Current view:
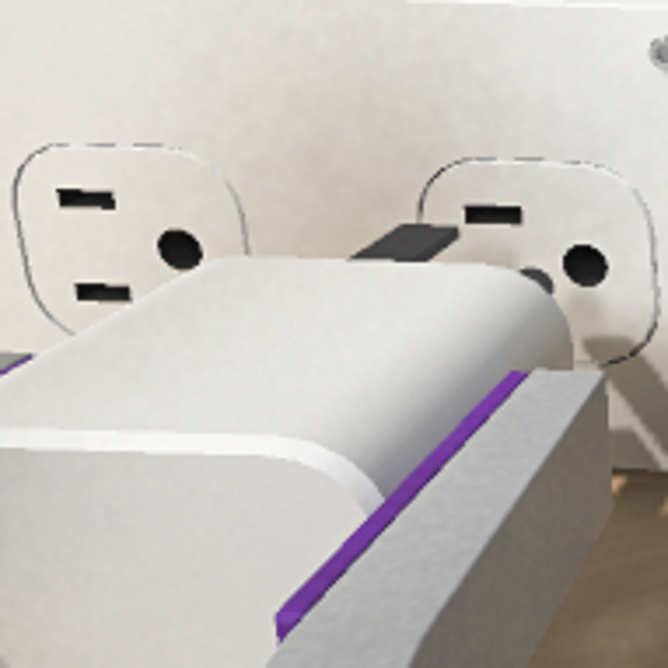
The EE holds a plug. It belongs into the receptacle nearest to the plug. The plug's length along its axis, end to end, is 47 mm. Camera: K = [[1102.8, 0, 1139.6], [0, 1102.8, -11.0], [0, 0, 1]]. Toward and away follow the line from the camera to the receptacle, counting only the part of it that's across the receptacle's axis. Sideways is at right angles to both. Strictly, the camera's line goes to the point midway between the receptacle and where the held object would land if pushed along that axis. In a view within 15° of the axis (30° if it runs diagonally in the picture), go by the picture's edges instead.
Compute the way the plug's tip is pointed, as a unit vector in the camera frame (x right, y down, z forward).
[-0.03, -0.21, 0.98]
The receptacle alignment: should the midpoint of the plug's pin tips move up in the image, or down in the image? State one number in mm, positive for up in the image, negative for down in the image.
-2
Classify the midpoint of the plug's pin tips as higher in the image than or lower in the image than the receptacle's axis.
Higher
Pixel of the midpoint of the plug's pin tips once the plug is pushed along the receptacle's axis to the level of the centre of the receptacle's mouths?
(537, 241)
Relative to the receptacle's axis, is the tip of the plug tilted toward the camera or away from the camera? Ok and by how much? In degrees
Away, 3°
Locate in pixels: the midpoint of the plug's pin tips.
(482, 282)
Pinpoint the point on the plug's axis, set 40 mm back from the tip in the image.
(201, 520)
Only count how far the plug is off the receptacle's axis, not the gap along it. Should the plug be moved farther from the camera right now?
Yes
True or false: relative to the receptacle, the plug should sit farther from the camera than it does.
True
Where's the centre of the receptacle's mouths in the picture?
(538, 263)
